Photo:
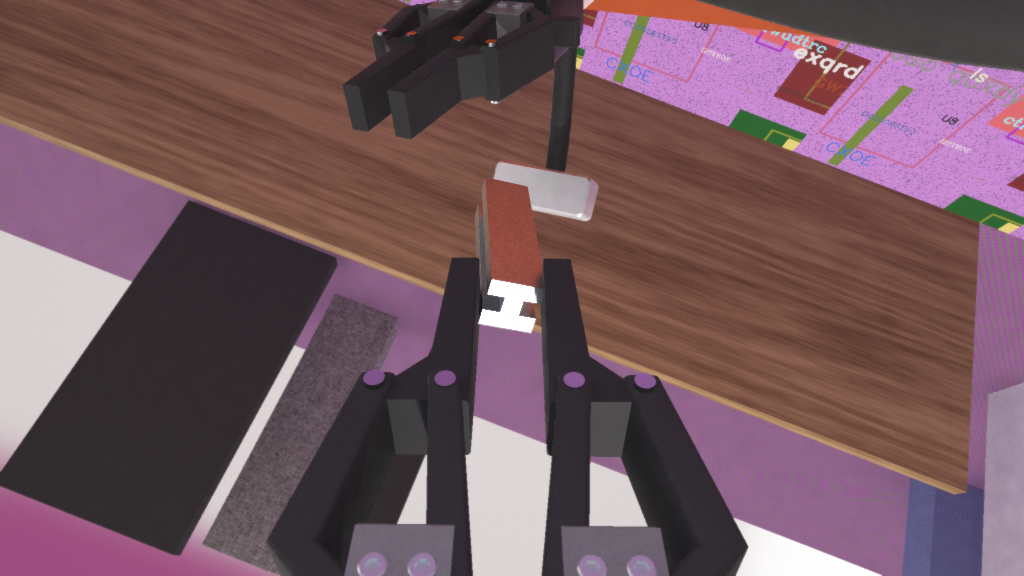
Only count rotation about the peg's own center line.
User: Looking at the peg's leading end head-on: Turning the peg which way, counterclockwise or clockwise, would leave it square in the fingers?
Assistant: clockwise
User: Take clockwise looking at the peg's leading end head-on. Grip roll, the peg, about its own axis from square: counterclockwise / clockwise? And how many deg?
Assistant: counterclockwise, 14.6 degrees
